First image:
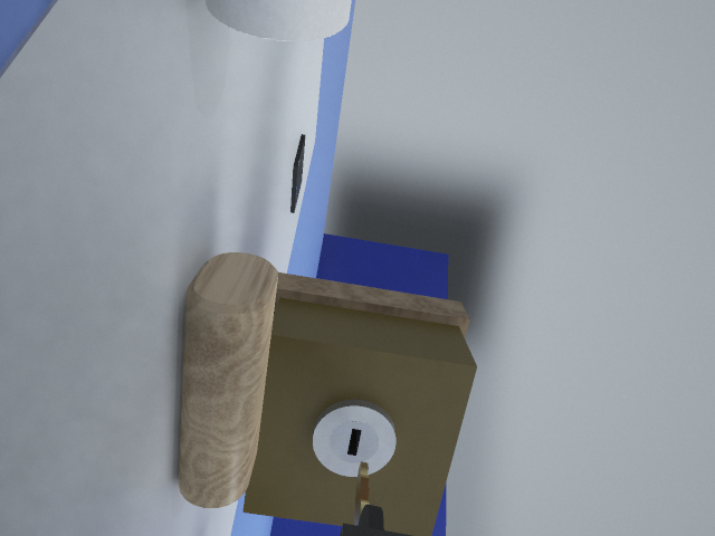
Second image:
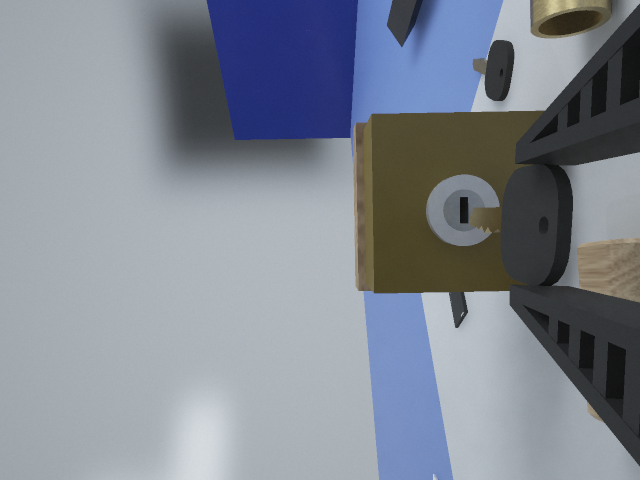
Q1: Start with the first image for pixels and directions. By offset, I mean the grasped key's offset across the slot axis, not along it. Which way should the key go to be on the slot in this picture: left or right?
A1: left

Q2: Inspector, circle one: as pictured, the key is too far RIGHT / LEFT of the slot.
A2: Right

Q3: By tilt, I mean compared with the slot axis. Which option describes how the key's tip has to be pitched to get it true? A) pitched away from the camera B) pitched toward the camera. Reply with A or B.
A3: B

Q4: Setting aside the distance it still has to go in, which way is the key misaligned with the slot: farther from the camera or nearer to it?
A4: Nearer
